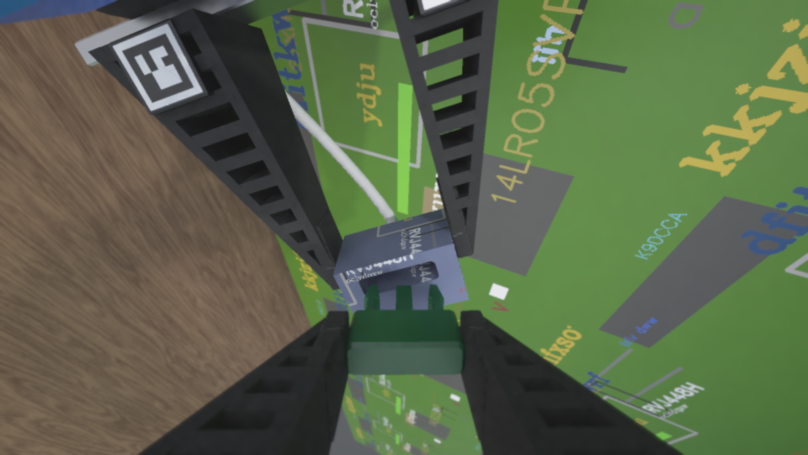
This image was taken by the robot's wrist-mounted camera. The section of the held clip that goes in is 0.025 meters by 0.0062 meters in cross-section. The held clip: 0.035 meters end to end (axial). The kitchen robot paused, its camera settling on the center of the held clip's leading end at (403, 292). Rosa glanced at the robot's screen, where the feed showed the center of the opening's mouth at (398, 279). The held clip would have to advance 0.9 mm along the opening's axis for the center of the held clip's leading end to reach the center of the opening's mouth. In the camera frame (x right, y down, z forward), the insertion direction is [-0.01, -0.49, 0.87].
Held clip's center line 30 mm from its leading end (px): (404, 347)
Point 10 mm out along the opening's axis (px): (398, 299)
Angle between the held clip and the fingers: 2 degrees
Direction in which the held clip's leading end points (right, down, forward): [-0.01, -0.27, 0.96]
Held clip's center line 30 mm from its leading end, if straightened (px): (404, 369)
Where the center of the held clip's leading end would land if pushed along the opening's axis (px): (403, 291)
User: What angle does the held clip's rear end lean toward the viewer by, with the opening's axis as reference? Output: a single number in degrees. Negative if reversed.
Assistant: 14
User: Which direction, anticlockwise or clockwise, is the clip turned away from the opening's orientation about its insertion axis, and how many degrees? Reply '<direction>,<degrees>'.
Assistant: clockwise,18
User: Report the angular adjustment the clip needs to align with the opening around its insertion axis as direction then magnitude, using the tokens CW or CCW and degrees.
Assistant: CCW 18
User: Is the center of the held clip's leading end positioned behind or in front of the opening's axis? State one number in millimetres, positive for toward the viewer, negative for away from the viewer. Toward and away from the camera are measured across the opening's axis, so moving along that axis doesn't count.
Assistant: -5.1
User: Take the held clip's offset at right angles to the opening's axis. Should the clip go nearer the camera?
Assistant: Yes
